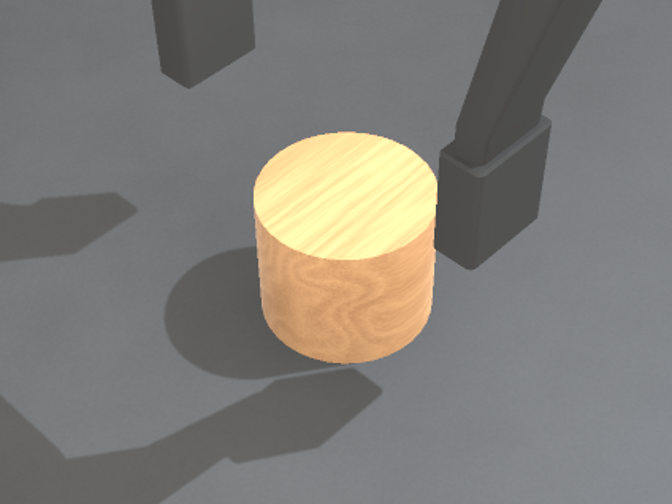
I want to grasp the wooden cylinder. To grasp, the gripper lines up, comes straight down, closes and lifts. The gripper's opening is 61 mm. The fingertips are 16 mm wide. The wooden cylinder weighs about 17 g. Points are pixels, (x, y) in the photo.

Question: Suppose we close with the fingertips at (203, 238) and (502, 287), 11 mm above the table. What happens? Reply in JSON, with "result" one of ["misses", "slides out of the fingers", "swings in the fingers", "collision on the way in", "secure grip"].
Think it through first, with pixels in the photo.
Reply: Way in: clear.
The fingers overlap it by 19 mm from their tips.
Width at the pads: 34 mm
Once gripped, the pads press on it head-on.
Weight: about 17 g
Center of mass: (346, 247), 0 mm horizontally from the middle of where it's gripped
The pads can hold that.
Answer: {"result": "secure grip"}
